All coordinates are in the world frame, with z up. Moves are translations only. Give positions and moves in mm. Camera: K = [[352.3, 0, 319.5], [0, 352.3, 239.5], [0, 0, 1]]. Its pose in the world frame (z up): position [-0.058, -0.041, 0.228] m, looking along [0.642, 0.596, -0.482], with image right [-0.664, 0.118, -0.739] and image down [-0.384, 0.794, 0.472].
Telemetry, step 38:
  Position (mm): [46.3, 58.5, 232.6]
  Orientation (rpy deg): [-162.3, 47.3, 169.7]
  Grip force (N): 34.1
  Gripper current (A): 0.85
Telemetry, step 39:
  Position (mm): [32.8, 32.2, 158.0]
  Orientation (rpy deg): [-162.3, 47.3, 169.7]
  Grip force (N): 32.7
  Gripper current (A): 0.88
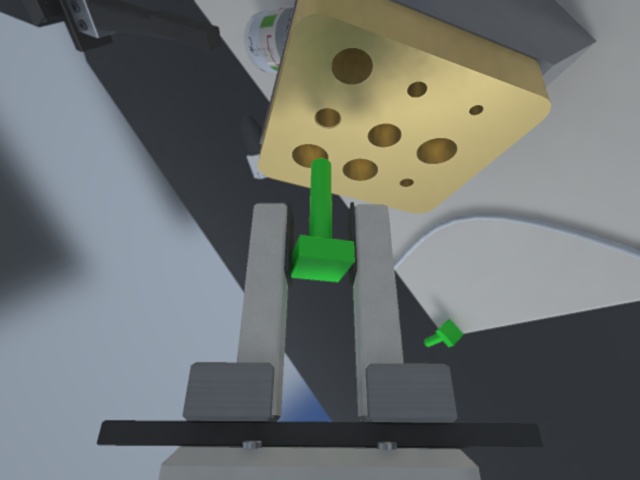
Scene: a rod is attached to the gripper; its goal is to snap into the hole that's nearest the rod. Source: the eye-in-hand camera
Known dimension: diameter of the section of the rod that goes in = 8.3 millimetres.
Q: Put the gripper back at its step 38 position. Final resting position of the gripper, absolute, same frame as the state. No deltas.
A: [46.3, 58.5, 232.6]
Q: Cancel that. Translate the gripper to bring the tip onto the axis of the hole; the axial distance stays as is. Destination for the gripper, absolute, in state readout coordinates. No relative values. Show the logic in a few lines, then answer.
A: Now at [32.8, 32.2, 158.0]
Move by [-0.9, 0.0, -0.7]
x: 32.8 - 0.9 = 31.9
y: 32.2 + 0.0 = 32.2
z: 158.0 - 0.7 = 157.3
Final answer: [31.9, 32.2, 157.3]
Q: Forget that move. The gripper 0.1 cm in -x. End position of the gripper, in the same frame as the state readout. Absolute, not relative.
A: [31.8, 32.2, 158.0]
